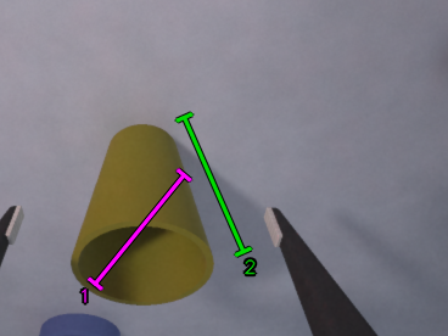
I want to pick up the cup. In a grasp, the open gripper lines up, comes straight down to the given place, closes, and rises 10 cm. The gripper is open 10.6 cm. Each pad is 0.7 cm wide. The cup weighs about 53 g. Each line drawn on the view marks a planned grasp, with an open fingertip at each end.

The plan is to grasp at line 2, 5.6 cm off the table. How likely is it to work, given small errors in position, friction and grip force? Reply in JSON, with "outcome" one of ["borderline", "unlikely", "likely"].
{"outcome": "unlikely"}
